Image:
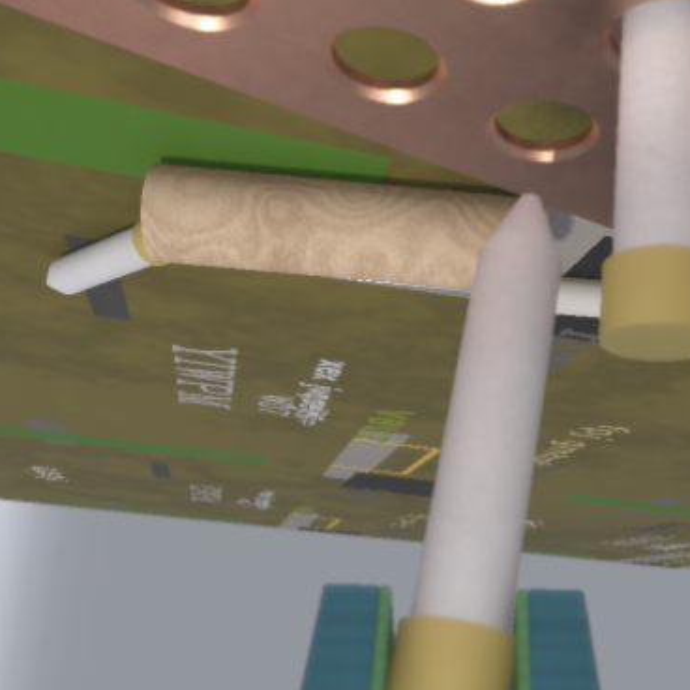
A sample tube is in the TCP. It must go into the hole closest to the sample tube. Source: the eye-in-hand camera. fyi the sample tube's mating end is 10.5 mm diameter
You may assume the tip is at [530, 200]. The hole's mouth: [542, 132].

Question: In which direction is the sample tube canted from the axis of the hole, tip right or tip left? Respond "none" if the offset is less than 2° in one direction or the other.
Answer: Right

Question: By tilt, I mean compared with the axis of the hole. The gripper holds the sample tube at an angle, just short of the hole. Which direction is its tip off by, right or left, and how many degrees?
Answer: Right, 5 degrees

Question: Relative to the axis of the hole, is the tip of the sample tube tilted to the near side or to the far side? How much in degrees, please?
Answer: Far side, 11°

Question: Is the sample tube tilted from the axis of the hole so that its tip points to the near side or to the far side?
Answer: Far side

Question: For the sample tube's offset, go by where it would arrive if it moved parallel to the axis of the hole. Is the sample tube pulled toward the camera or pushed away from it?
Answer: pulled

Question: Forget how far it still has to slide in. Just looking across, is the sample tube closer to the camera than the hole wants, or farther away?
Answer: closer

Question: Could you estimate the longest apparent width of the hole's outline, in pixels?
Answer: 98 px

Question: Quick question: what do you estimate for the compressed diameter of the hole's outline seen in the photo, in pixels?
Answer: 53 px

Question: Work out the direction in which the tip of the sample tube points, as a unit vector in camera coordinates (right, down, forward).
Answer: [0.16, -0.91, 0.39]

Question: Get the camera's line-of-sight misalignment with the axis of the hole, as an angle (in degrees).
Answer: 59°

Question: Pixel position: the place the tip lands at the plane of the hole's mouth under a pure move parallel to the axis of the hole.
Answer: [536, 109]
